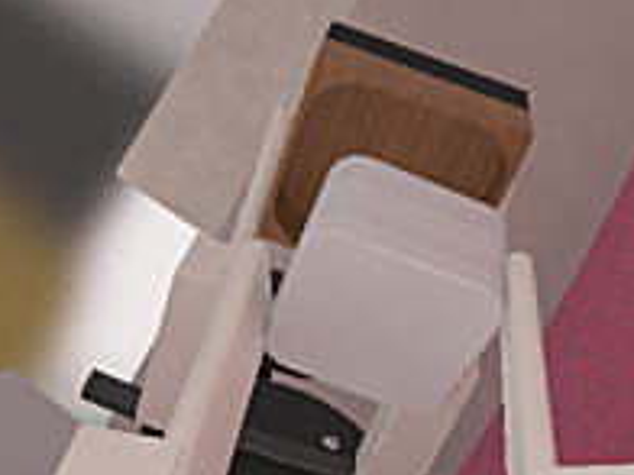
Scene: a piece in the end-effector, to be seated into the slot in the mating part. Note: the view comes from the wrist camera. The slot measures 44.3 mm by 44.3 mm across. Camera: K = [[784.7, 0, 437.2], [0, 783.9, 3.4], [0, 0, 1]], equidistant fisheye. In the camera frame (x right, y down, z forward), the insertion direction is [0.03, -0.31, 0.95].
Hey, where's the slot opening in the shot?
(387, 191)
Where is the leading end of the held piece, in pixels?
(396, 248)
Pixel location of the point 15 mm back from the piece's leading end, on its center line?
(384, 298)
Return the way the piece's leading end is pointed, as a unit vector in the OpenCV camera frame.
[0.10, -0.34, 0.93]
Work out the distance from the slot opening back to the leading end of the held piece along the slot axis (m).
0.018
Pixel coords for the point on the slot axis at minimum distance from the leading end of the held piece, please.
(379, 238)
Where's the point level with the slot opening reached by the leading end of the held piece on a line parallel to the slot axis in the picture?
(402, 200)
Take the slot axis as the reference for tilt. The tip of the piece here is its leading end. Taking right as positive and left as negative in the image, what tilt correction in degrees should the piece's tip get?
-4°
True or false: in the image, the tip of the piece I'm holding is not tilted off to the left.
True
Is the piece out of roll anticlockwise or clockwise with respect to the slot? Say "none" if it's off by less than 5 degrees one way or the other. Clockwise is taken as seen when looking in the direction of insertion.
none
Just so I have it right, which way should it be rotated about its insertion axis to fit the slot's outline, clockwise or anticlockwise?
Anticlockwise
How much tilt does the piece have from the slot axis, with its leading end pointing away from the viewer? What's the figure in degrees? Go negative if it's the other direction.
-3
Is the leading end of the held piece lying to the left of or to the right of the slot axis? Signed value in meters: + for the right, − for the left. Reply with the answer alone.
+0.004
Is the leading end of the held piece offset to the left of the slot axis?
no
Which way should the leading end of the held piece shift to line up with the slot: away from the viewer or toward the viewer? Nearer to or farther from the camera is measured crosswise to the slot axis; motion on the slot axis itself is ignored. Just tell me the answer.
toward
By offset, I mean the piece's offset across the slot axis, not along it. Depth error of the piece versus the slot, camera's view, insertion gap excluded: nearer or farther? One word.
farther
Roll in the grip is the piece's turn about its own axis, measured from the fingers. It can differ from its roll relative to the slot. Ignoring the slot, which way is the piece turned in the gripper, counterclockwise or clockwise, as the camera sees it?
It's turned clockwise in the gripper.
